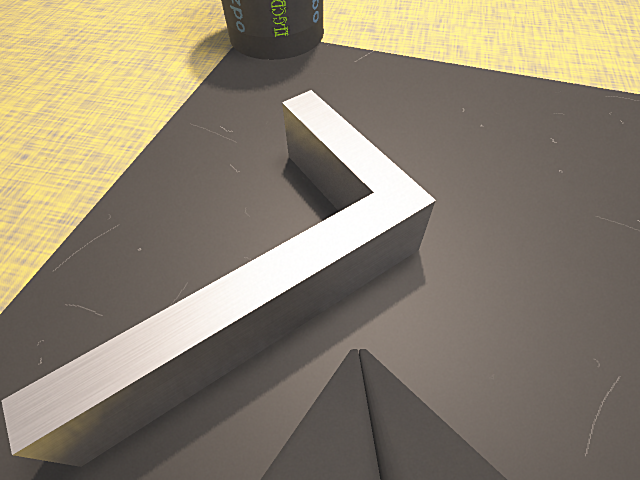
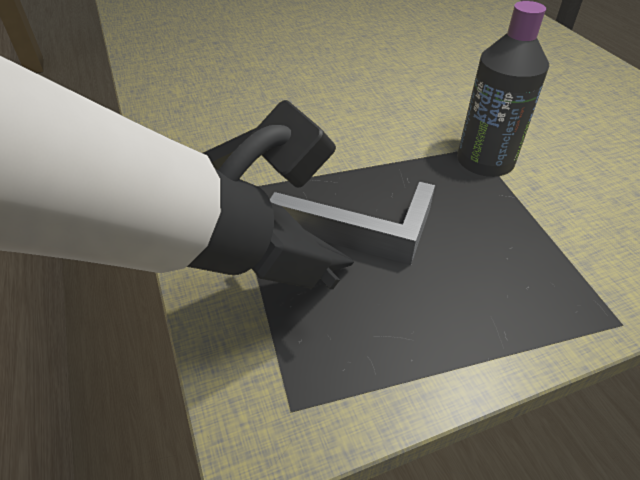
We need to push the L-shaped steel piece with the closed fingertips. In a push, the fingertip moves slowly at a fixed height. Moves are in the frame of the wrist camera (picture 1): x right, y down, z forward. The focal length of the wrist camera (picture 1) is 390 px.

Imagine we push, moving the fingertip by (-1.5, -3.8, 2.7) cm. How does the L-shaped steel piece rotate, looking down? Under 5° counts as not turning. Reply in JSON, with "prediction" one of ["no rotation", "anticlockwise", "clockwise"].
{"prediction": "anticlockwise"}
